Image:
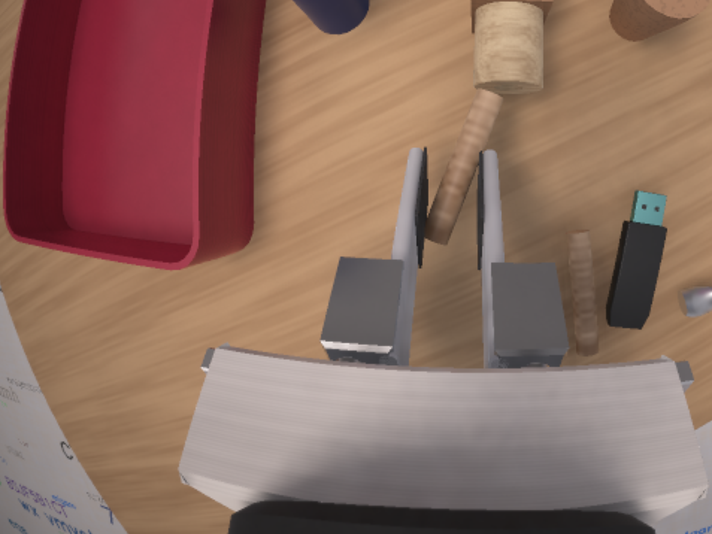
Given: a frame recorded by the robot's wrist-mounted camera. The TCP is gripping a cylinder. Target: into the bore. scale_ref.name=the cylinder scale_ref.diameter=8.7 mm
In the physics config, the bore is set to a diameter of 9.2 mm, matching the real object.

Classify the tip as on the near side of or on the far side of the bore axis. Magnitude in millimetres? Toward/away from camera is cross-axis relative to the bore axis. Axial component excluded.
Can't tell exactly from this view: probably between 15.0 mm to the near side and 4.0 mm to the near side. A closer look or another angle would help.

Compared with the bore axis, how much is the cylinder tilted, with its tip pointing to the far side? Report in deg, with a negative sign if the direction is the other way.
1

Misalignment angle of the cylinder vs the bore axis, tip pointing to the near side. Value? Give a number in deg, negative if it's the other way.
-1
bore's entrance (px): (508, 87)
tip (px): (490, 94)
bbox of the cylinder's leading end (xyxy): [477, 88, 503, 100]
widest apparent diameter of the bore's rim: 28 px
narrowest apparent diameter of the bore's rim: 5 px
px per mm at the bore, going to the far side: 0.6
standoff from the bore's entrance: 3.6 mm
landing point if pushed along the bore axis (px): (490, 83)
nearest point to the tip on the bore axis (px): (508, 98)
